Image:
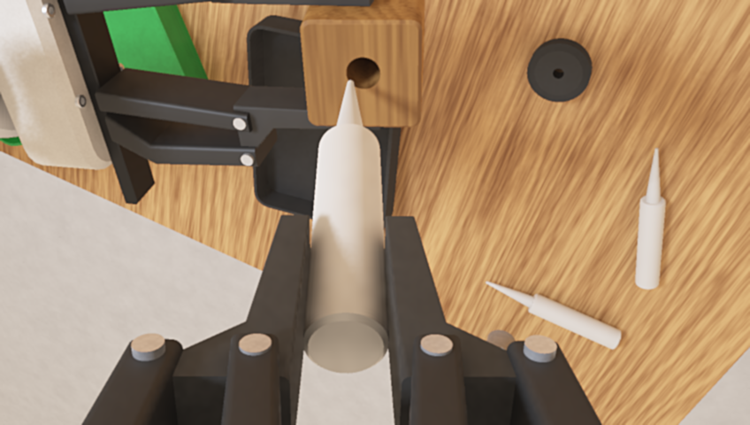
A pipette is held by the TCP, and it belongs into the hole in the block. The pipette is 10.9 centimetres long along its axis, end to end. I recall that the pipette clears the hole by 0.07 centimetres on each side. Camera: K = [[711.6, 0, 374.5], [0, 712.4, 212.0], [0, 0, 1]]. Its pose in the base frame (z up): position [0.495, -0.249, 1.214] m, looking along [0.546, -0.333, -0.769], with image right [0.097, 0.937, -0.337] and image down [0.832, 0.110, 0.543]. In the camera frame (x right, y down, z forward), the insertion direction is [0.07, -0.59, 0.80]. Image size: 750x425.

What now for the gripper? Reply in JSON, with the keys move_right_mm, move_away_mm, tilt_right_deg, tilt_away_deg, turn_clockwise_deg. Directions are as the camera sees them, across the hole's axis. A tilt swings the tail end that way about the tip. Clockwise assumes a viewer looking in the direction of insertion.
{"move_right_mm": 3.2, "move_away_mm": -2.2, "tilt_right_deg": -5, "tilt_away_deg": 2, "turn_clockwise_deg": 0}
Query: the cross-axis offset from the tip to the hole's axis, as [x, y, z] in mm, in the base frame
[-1.2, 3.6, -0.9]
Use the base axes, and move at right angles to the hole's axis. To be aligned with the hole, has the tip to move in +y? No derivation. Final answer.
Yes
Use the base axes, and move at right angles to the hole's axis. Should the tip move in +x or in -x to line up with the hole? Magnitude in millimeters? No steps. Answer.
-x, 1.2 mm
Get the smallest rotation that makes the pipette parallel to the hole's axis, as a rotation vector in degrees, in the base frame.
[5, 0, 0]
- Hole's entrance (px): (363, 73)
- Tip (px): (350, 83)
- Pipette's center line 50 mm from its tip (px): (348, 172)
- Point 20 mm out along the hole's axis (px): (357, 103)
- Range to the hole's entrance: 22.4 cm
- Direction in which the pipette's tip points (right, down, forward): [-0.02, -0.59, 0.81]
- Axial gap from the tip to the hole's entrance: 3.8 mm
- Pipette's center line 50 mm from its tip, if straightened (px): (330, 172)
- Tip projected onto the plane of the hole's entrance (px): (351, 77)
